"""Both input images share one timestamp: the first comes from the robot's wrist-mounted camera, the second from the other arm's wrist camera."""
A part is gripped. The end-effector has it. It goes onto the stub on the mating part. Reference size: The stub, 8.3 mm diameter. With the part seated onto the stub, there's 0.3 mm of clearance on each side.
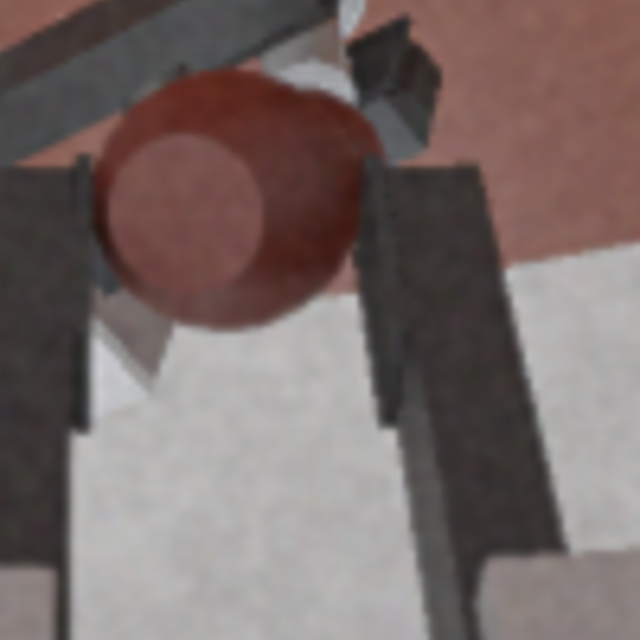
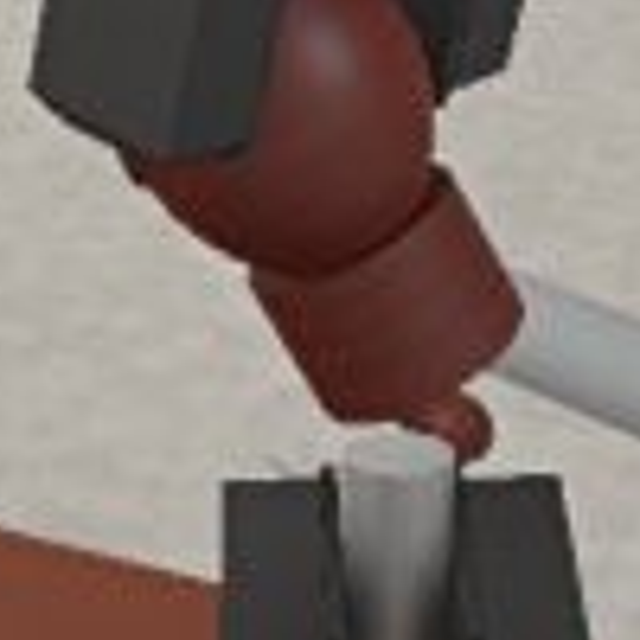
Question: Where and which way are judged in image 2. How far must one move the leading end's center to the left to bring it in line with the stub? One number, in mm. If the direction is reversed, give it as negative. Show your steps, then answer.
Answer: Leading end at [425, 358], stub at [397, 453]
Gap along the axis ≈ 8.5 mm
Pushed straight on, it lands at [422, 469]
Its miss has a component of 25.2 px to the right
Scale that way ≈ 13.81 px/mm
Offset = 25.2 / 13.81 = 1.8 mm
Answer: +1.8
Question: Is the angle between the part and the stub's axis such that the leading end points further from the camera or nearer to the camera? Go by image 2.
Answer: Further
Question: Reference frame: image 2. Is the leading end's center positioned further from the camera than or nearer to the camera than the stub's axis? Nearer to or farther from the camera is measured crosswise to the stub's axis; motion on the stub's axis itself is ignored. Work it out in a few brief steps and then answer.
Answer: Image 2: leading end at [425, 358], stub at [397, 453]
Image 1: leading end at [300, 175], stub at [310, 102]
Let g be the gap along the axis, d the offset away from image 2's camera, and s the offset to the right in image 2
s ≈ 1.8 mm
In image 2 it looks 6.7 mm out along the axis: 0.92 g + 0.39 d = 6.7
In image 1 it looks -2.0 mm across the axis (right is positive): 0.93 d + 0.38 s = -2.0
Solving: g = 8.5 mm, d = -2.9 mm
Answer: Nearer
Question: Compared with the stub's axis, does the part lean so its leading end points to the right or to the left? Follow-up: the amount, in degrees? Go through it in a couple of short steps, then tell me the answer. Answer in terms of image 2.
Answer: Leading end at [425, 358]
20 mm back along its center line: [287, 122]
If it were straight, that would be at [431, 82]
The difference has a component of 142.3 px to the left
At about 14.74 px/mm, that's 142.3 / 14.74 = 9.7 mm
Its back end leans asin(9.7 / 20) = 29° that way, so its leading end points to the right
Answer: Right, 29°
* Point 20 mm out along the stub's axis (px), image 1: [328, 206]
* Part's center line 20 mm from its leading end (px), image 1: [234, 197]
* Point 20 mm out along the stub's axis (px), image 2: [402, 191]
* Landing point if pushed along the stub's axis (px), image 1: [294, 132]
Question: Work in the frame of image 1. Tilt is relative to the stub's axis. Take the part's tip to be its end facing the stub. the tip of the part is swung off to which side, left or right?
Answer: right
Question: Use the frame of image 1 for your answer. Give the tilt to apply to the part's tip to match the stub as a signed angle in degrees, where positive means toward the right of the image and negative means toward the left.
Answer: -15°
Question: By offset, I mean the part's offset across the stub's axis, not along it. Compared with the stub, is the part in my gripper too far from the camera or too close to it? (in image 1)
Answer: It's too far from the camera.
